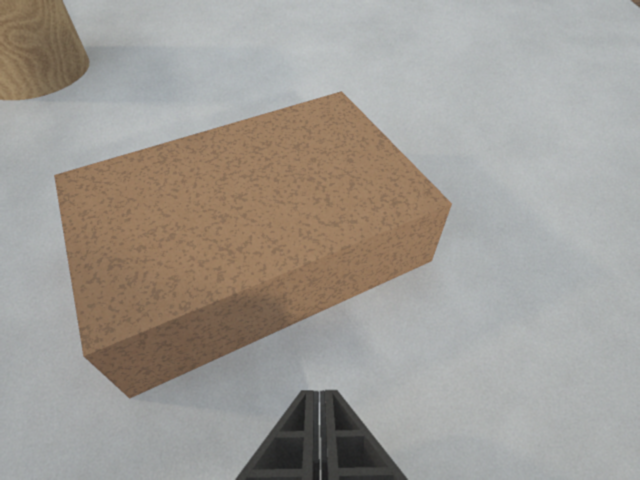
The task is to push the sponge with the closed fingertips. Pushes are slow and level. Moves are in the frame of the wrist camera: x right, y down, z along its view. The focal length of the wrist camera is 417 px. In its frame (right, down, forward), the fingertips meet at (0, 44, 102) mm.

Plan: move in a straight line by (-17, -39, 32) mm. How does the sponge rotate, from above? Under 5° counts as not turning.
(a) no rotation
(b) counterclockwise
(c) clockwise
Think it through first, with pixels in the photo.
The push goes from (319, 420) to (266, 255).
In the photo, it goes mostly up.
The center of mass is at (252, 220).
The push's line passes through the center of mass.
Pushing up, through the center of mass, slides it with almost no turn.
Answer: a

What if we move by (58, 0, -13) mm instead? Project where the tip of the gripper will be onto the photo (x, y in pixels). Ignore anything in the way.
(593, 447)
